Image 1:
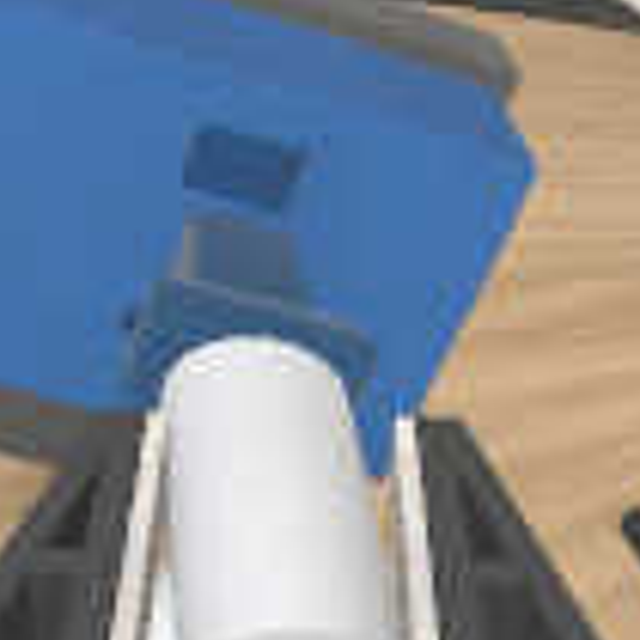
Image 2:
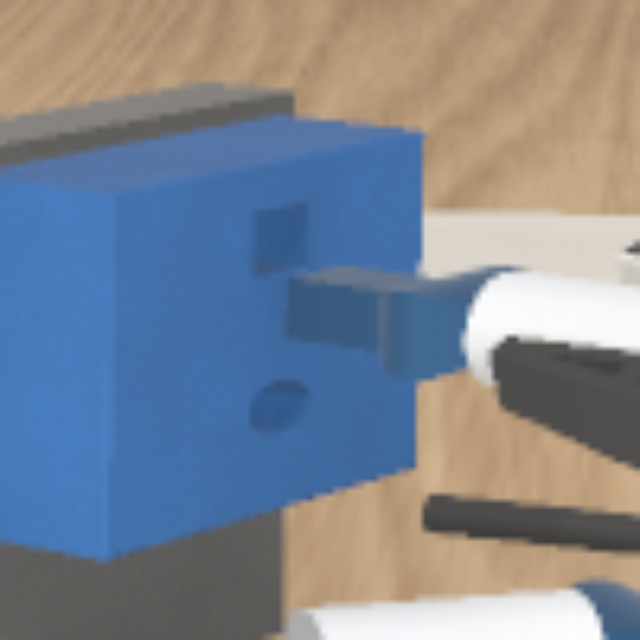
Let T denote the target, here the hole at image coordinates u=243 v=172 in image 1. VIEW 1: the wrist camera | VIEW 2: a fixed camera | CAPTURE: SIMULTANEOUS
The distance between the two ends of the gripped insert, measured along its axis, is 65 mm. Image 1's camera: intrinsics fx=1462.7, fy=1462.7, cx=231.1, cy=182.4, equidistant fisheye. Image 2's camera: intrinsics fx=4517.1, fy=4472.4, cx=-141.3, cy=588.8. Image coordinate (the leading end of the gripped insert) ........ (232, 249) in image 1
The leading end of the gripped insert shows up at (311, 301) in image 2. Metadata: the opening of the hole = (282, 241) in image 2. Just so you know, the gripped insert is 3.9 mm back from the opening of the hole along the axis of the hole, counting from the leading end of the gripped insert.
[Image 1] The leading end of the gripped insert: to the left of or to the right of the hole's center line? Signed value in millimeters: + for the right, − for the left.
-2.5
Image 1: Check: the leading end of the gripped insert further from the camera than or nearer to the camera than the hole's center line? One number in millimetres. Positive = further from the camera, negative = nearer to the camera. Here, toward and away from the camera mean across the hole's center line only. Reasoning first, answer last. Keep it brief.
Image 1: tip at (232, 249), hole at (243, 172)
Image 2: tip at (311, 301), hole at (282, 241)
Let g be the gap along the axis, d the offset away from image 1's camera, and s the offset to the right in image 1
s ≈ -2.5 mm
In image 1 it looks 8.0 mm out along the axis: 0.45 g + 0.89 d + 0.02 s = 8.0
In image 2 it looks 4.7 mm out along the axis: 0.82 g + 0.37 d + 0.44 s = 4.7
Solving: g = 3.9 mm, d = 7.1 mm
=> +7.1
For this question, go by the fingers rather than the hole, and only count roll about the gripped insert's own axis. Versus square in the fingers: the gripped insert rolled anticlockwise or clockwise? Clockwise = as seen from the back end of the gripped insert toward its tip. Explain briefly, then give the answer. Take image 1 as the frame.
Across its tip, its midline runs from (184, 236) to (279, 263)
Square in the fingers, that would run from (181, 251) to (283, 248)
So it's rolled about 20° clockwise
=> Clockwise
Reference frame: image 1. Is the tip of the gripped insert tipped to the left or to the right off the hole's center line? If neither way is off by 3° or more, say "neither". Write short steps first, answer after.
Tip at (232, 249)
50 mm back along its center line: (278, 561)
If it were straight, that would be at (277, 560)
The difference has a component of 0.9 px to the right
At about 12.71 px/mm, that's 0.9 / 12.71 = 0.1 mm
Its back end leans asin(0.1 / 50) = 0° that way
=> neither
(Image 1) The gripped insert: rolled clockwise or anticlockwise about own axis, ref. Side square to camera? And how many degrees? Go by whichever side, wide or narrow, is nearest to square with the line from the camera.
Clockwise, 27°
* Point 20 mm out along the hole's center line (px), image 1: (259, 265)
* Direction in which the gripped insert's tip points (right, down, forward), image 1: [-0.07, -0.45, 0.89]
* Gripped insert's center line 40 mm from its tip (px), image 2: (586, 340)
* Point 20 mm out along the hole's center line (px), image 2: (415, 259)
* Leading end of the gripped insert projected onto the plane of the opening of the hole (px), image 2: (286, 297)
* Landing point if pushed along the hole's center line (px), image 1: (230, 232)
